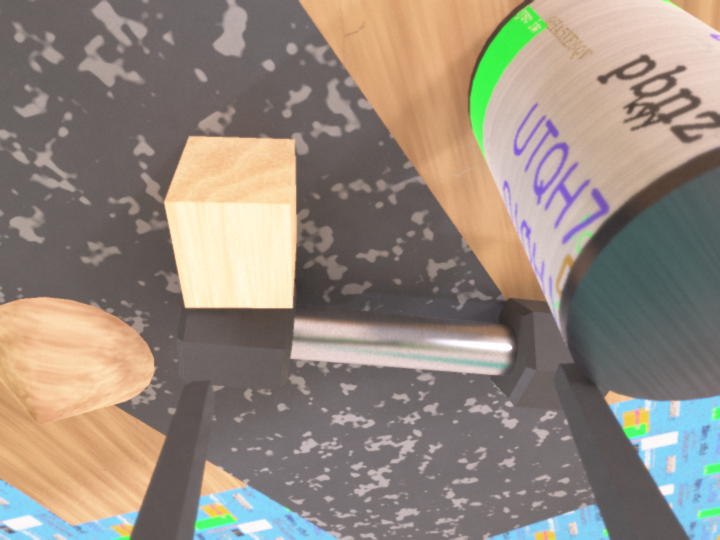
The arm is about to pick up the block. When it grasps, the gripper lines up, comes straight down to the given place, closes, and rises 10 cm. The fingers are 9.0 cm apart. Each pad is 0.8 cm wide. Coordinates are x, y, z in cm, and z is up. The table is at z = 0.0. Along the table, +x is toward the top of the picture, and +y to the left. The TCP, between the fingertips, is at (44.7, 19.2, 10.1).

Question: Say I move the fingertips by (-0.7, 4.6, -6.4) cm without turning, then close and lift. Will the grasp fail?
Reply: No

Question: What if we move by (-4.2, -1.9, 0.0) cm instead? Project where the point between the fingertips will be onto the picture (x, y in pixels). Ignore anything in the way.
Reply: (441, 462)

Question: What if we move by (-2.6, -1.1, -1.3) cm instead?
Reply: (414, 397)

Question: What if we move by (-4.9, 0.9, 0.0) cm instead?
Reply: (352, 477)

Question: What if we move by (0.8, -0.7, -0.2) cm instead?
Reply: (415, 354)
